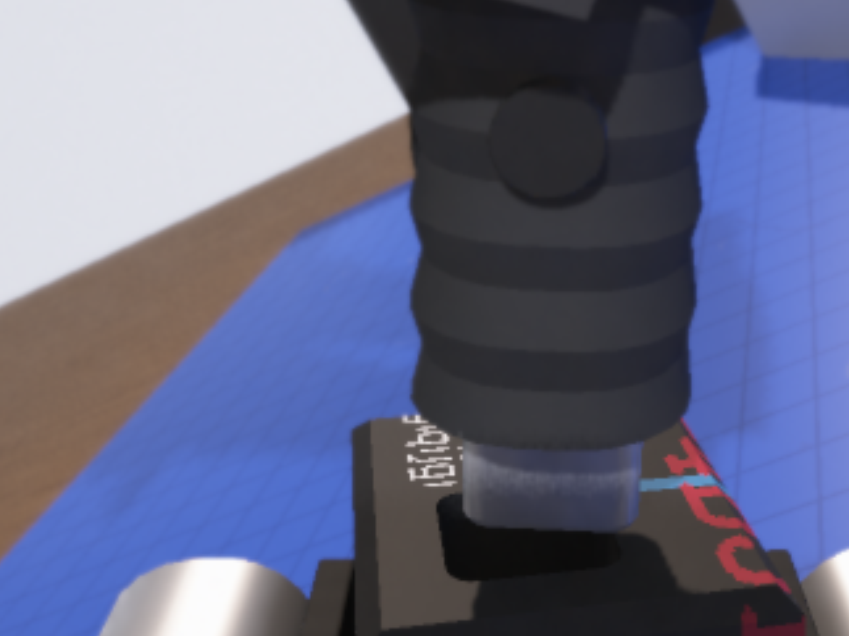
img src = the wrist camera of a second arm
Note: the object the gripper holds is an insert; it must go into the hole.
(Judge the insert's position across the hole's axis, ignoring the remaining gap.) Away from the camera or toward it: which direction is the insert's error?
Toward the camera.
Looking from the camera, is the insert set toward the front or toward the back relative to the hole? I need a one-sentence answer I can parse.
It is set toward the front.
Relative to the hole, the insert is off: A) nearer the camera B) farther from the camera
A
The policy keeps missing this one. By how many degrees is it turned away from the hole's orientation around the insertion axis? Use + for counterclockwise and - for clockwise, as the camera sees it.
-14°
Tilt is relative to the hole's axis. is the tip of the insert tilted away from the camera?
yes
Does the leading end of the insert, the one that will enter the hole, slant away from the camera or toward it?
away
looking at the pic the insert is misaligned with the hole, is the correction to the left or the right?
to the left
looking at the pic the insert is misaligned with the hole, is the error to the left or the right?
to the right
